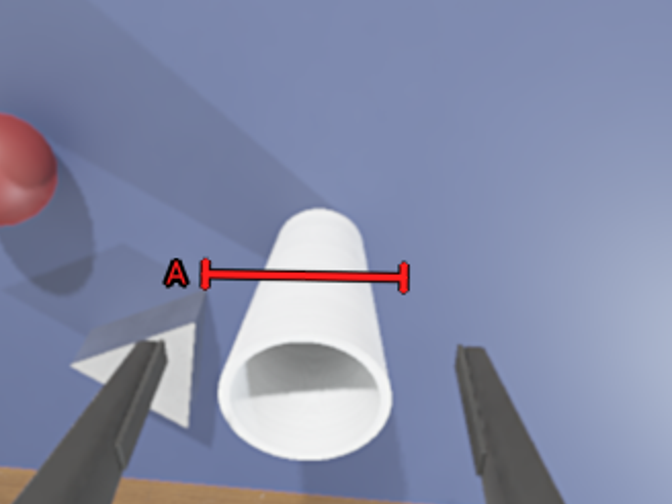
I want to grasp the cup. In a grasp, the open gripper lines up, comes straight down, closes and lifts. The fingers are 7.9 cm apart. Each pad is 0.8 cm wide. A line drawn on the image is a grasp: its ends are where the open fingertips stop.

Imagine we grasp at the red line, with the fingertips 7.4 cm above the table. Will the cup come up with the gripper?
No
